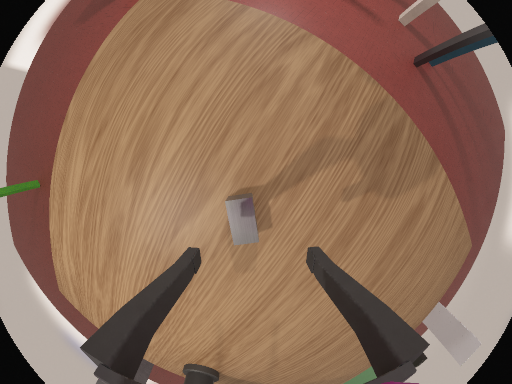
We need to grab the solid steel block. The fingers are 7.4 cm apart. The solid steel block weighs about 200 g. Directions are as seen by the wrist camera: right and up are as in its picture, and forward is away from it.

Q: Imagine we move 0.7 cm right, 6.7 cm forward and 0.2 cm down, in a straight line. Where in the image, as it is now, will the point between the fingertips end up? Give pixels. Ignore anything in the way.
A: (260, 236)

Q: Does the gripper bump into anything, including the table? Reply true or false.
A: false

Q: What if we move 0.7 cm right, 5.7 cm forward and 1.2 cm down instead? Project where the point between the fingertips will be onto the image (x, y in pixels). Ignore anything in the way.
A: (261, 247)

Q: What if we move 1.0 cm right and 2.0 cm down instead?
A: (267, 282)

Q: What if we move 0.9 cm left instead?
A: (240, 256)

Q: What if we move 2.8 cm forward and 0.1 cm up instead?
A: (254, 244)
